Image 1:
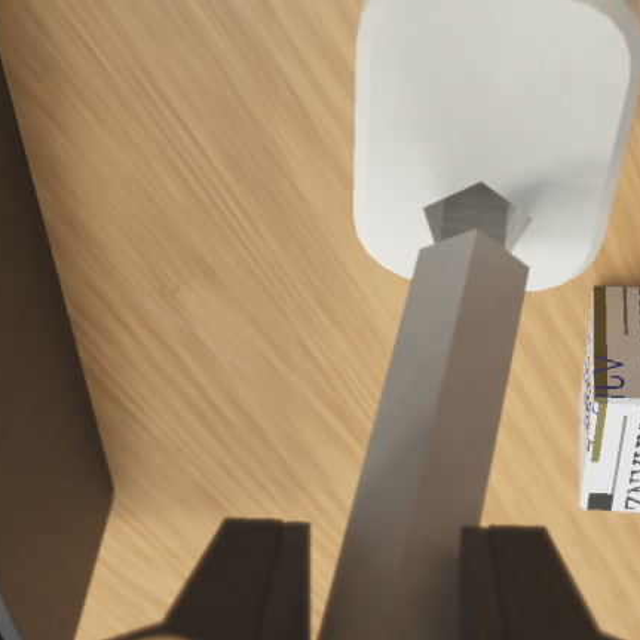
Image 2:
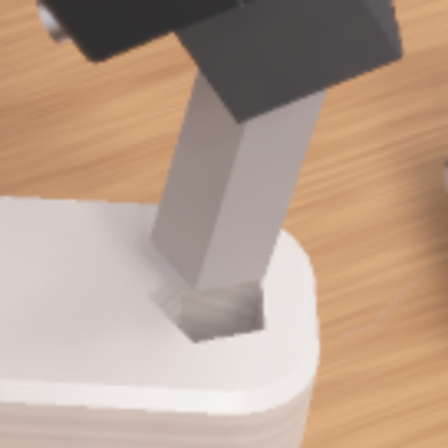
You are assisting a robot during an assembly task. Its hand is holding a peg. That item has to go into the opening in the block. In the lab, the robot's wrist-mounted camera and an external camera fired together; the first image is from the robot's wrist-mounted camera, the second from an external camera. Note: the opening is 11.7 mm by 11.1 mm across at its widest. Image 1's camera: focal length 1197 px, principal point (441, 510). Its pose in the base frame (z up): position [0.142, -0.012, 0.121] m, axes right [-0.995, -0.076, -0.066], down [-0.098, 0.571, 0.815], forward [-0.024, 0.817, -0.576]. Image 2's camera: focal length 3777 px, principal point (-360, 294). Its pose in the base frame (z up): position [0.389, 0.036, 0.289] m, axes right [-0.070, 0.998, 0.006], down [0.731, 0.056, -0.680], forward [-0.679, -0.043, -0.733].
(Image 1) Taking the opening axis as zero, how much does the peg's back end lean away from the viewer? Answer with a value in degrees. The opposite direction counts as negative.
3
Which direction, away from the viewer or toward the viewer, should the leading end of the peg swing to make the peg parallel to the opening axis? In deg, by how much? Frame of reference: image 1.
Away, 3 deg
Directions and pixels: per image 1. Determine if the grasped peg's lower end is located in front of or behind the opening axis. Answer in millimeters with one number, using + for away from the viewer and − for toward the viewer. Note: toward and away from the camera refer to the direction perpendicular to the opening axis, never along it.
-0.9
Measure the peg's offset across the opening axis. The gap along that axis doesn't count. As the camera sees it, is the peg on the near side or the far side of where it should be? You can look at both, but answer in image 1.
the near side
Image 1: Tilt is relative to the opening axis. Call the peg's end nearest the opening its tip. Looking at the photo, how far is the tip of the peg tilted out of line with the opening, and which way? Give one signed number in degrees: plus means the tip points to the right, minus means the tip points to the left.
6°
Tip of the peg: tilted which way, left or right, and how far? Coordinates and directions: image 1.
6° to the right
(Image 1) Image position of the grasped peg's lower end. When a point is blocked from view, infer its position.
(474, 267)
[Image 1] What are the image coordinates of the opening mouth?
(475, 227)
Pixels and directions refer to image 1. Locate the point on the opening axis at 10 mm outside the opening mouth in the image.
(470, 293)
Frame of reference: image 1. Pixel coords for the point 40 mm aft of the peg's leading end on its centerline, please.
(396, 607)
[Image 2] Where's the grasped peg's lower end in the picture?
(211, 248)
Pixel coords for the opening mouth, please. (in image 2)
(211, 299)
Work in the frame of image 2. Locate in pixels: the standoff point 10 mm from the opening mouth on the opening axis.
(224, 228)
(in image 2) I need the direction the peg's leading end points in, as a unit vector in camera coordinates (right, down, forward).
[-0.06, 0.59, 0.80]
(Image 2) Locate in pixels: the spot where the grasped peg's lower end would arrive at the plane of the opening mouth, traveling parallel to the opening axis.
(202, 298)
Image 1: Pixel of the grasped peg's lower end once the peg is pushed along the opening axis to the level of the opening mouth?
(477, 220)
